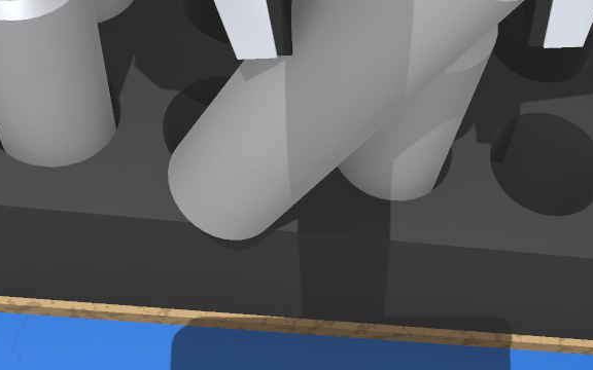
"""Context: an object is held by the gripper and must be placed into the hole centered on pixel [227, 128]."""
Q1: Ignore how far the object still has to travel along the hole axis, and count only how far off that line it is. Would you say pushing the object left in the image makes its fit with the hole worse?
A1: Yes
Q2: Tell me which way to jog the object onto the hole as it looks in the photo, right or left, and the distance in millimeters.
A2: Right, 1.0 millimeters
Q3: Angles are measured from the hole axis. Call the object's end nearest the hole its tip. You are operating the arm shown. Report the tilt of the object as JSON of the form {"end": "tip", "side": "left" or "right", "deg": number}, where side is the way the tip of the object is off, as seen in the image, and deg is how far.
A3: {"end": "tip", "side": "left", "deg": 21.7}
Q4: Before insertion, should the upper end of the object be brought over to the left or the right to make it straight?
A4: left
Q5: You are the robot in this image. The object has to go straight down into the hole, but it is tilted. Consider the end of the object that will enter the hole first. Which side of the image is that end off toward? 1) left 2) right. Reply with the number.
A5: 1
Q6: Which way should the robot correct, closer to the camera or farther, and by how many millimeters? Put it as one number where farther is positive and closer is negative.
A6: +16.6 mm
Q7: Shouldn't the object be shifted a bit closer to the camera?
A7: No
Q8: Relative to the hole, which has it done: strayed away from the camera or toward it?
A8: toward
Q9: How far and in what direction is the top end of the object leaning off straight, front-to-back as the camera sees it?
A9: 2.7° toward the camera
